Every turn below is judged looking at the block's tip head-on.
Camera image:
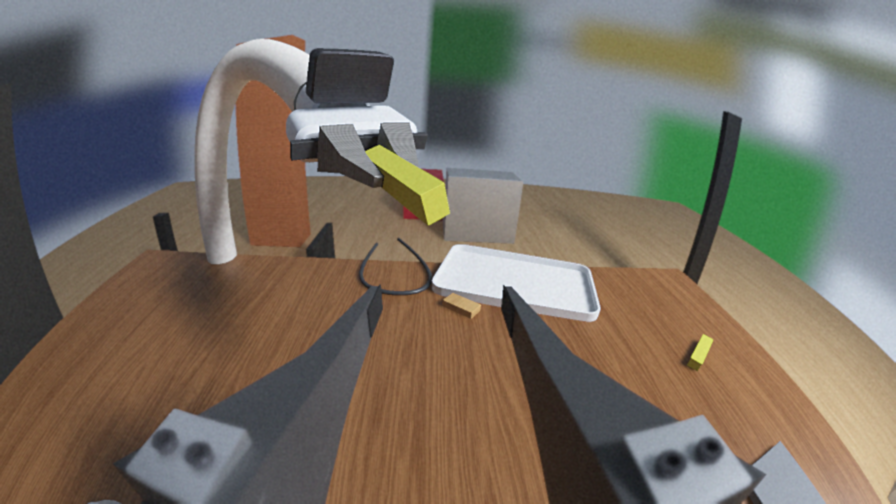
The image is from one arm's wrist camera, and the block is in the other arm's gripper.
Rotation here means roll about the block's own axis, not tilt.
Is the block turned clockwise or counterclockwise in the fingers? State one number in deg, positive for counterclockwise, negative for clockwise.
20.6
